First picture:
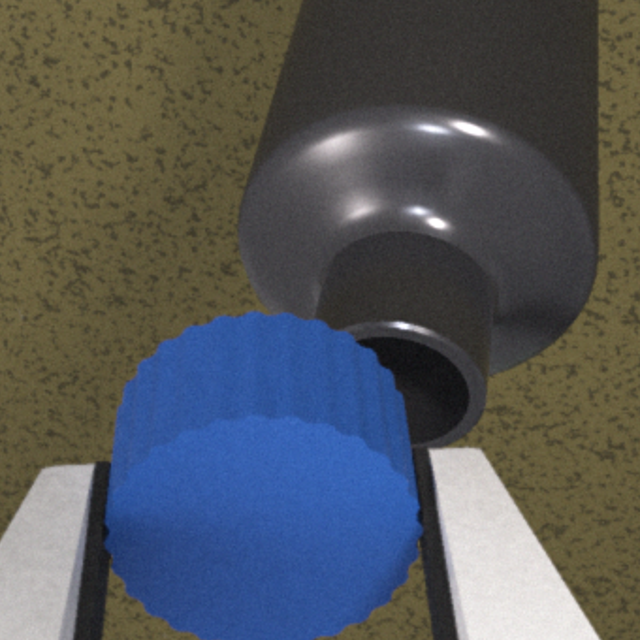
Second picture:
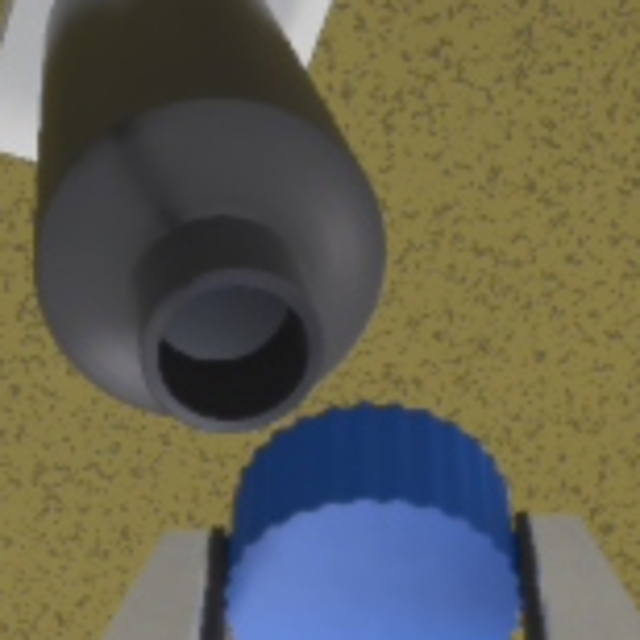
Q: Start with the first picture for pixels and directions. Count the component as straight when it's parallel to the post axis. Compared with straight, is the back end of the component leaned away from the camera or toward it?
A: Toward the camera

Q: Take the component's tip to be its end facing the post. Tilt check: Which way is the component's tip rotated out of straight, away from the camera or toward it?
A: The tip is rotated 8° away from the camera.

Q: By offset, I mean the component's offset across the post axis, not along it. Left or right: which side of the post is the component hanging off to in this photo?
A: left

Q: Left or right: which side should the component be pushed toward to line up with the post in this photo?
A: right

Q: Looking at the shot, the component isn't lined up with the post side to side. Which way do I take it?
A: Right

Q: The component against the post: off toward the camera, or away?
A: toward the camera

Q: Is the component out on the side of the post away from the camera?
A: No

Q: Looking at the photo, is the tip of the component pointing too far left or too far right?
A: It's pointing too far left.

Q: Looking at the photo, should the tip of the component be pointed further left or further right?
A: It should be pointed further right.
